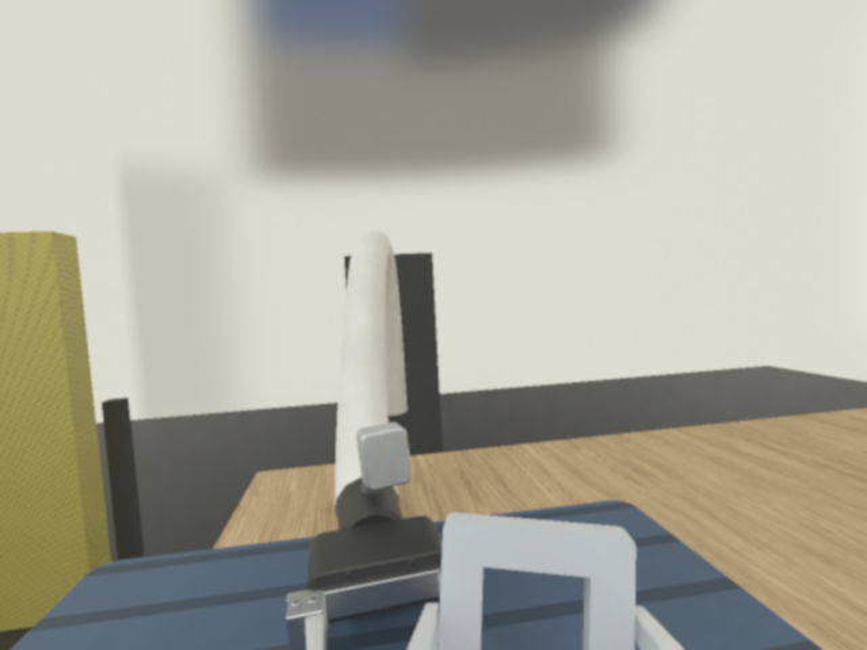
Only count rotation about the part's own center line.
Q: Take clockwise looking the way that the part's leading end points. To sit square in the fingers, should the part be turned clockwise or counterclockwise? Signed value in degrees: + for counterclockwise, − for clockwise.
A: 4
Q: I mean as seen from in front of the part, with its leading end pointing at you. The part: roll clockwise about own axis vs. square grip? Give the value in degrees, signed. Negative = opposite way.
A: -4
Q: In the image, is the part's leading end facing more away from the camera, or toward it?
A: Away
